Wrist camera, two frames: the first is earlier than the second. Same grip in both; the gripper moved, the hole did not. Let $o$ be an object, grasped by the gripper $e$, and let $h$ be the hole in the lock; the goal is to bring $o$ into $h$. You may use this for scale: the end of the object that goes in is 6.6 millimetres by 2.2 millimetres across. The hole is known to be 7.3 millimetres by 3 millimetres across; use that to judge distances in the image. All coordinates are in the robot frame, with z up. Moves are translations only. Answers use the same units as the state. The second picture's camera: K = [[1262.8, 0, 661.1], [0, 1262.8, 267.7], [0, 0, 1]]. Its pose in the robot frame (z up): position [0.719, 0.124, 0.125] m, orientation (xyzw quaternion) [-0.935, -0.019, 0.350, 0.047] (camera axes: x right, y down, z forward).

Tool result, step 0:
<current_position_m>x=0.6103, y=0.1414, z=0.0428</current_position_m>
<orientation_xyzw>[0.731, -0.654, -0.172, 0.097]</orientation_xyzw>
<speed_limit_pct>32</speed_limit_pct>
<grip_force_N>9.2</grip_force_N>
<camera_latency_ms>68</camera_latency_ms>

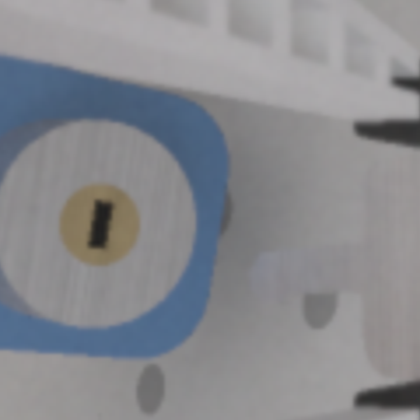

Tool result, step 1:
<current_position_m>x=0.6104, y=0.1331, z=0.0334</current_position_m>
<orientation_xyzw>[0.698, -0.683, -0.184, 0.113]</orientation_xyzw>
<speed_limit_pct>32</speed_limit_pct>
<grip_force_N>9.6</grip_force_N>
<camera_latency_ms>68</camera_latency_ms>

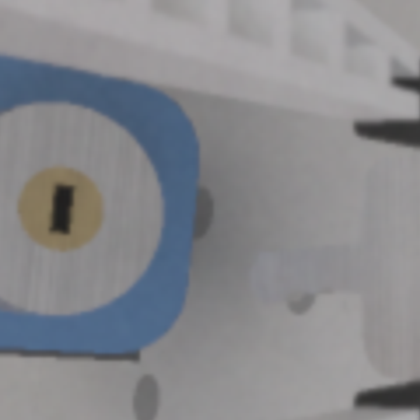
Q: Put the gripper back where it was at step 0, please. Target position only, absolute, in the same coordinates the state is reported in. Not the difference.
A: x=0.6103, y=0.1414, z=0.0428
